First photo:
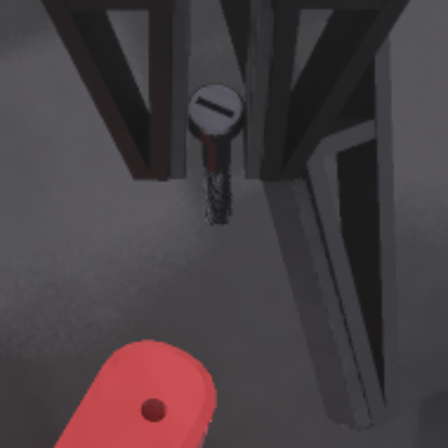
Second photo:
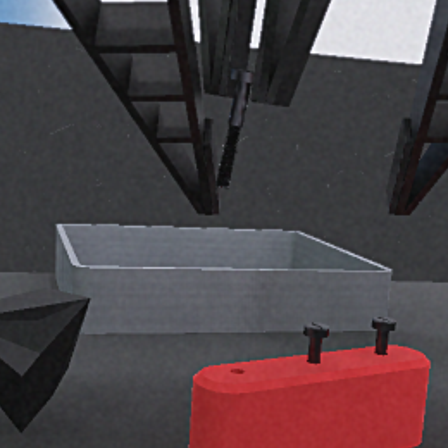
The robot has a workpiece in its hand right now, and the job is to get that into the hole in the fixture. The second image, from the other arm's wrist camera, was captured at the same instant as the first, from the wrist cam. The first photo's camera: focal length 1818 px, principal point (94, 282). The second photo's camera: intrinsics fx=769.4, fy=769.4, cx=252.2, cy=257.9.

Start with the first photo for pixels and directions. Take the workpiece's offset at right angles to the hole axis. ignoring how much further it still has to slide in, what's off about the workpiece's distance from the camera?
it's too far
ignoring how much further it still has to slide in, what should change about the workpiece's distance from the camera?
make it closer
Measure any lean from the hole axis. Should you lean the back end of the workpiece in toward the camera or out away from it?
away
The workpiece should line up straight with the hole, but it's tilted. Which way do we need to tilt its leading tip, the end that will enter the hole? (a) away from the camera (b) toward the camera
b
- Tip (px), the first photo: (218, 215)
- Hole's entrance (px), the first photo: (153, 410)
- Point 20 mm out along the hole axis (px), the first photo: (170, 341)
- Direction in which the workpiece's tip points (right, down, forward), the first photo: [0.07, 0.41, 0.91]
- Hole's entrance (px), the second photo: (237, 371)
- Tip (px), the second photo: (221, 186)
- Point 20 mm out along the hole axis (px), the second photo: (244, 279)
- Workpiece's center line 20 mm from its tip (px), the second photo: (243, 86)
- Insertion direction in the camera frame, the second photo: [-0.07, 0.98, 0.16]
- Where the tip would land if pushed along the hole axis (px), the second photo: (209, 375)
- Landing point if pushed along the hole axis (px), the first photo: (177, 366)
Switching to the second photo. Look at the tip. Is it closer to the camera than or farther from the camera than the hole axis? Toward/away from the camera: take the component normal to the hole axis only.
Closer
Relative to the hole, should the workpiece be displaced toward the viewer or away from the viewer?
Away from the viewer
